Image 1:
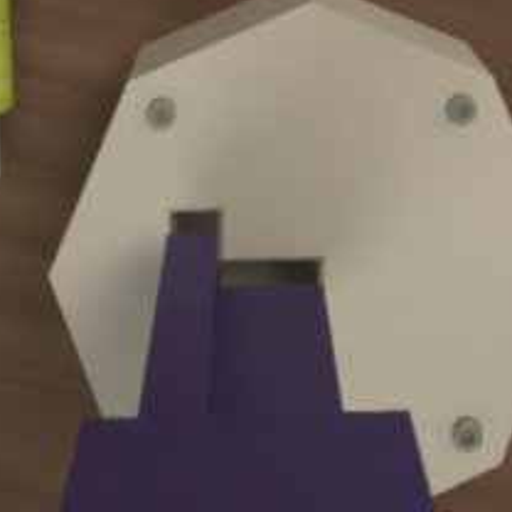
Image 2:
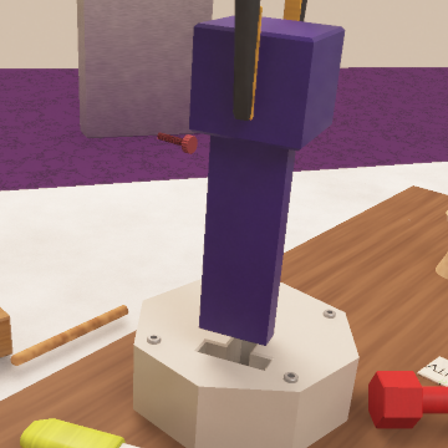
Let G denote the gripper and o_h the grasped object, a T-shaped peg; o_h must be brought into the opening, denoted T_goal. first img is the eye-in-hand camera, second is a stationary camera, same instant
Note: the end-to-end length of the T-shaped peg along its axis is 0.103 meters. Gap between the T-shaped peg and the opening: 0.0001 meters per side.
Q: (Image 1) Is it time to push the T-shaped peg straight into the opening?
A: Yes. It's lined up and straight, so guide it straight in.
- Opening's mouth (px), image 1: x=245, y=291
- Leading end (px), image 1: x=245, y=313
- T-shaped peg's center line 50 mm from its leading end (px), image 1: x=246, y=478
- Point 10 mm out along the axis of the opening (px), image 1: x=245, y=315
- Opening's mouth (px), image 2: x=242, y=343
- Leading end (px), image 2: x=244, y=322
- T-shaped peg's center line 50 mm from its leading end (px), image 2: x=257, y=192
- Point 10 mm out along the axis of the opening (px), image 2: x=244, y=320
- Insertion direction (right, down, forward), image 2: [-0.07, 0.87, 0.48]
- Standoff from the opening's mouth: 9.0 mm
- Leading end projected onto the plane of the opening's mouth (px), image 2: x=242, y=343
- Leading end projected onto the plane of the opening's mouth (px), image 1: x=245, y=291
